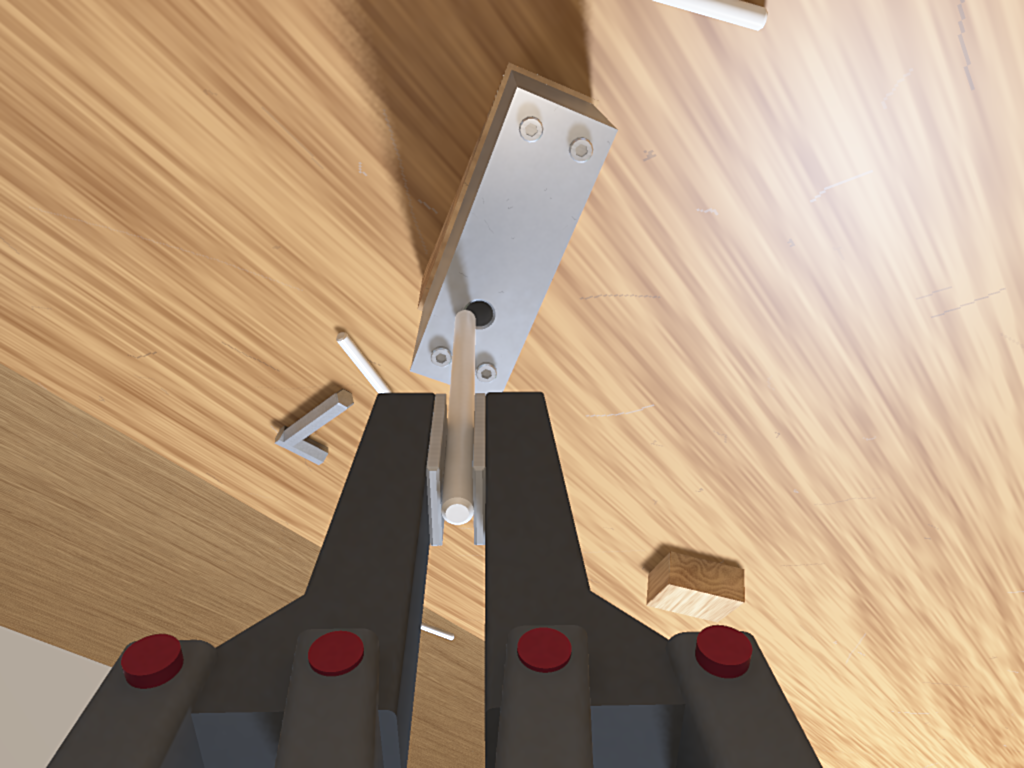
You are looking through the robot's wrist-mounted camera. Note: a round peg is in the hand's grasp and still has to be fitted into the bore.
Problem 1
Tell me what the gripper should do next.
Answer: Shift the round peg 2.7 mm right and 1.0 mm closer to the camera. Then guide it straight in.
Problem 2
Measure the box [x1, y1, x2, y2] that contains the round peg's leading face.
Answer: [457, 311, 472, 325]
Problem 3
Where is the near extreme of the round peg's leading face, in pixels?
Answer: x=465, y=311
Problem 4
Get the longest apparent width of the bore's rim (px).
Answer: 28 px
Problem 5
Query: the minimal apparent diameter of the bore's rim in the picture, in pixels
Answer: 26 px
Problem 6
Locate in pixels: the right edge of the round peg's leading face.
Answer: x=472, y=319
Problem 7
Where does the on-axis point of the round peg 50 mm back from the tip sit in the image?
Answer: x=459, y=449
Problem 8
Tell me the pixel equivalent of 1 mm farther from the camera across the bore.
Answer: 4.8
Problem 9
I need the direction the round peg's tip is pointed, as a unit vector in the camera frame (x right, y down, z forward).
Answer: [-0.04, -0.44, 0.90]
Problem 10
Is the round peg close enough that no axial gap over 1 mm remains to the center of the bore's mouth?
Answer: Yes
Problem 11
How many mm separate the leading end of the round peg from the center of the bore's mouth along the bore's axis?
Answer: 0.2 mm
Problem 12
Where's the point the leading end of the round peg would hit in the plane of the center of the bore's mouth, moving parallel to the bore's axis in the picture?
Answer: x=465, y=318
